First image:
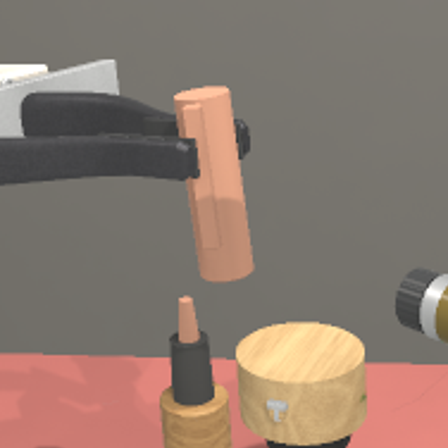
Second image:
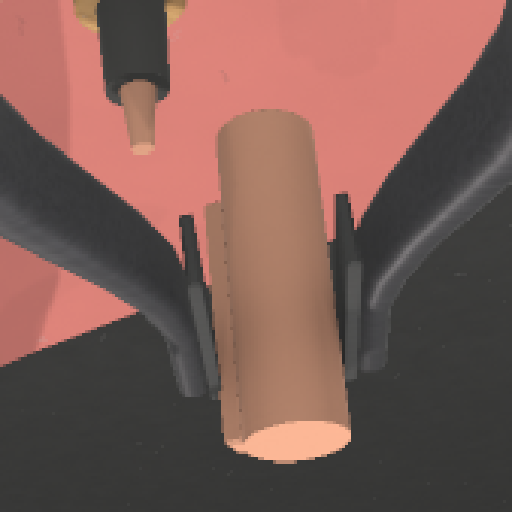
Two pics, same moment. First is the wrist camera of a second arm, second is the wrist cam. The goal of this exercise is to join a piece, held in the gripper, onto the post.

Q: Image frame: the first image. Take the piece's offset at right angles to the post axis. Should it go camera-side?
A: Yes.

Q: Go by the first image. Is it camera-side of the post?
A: No.

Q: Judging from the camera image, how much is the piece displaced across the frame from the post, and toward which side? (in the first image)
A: 10.5 mm toward the right

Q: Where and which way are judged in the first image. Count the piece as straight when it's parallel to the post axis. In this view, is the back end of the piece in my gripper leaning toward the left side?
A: Yes

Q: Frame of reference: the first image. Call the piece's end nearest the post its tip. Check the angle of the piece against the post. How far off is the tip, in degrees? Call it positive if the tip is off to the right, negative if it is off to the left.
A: +4°

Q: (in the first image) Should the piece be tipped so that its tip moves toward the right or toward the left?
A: Its tip should move toward the left.
